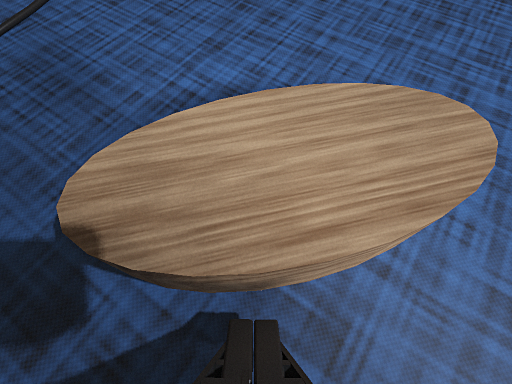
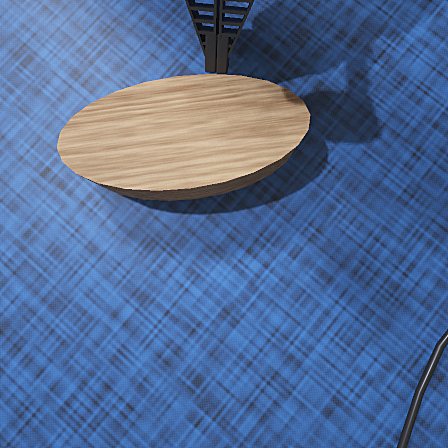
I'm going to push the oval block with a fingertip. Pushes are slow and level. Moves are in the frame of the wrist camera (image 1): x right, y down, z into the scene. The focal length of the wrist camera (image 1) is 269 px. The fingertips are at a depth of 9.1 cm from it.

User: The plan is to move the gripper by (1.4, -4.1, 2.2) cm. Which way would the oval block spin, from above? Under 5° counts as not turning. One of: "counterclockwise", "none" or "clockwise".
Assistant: none
